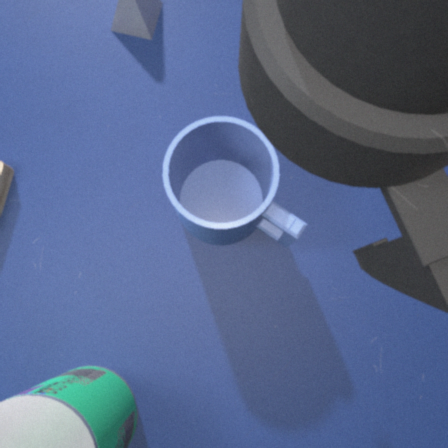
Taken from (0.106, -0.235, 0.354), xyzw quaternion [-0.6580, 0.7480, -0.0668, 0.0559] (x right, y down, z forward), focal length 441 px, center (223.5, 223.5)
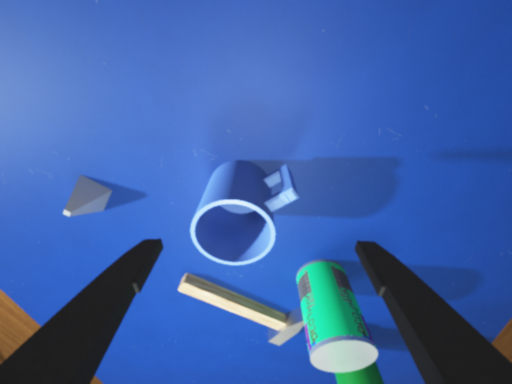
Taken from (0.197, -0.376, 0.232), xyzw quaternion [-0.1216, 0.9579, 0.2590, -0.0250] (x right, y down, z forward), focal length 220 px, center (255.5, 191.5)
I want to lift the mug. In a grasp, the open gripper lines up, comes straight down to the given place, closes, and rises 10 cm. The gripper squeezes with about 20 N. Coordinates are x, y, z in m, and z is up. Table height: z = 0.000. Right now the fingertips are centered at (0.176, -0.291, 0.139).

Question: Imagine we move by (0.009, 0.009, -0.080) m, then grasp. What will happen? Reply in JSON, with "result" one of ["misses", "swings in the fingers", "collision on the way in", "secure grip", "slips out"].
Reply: {"result": "slips out"}

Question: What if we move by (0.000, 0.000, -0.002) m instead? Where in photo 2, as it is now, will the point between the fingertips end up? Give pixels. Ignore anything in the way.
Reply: (258, 240)

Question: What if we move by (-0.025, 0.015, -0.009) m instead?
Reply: (289, 257)

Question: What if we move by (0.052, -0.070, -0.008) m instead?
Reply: (180, 84)

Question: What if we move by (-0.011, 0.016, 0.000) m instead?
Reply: (269, 266)

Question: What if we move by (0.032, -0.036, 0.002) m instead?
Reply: (210, 177)

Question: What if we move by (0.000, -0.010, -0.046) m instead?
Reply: (262, 189)

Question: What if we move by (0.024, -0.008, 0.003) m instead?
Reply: (217, 226)

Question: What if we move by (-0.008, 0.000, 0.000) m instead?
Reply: (271, 246)
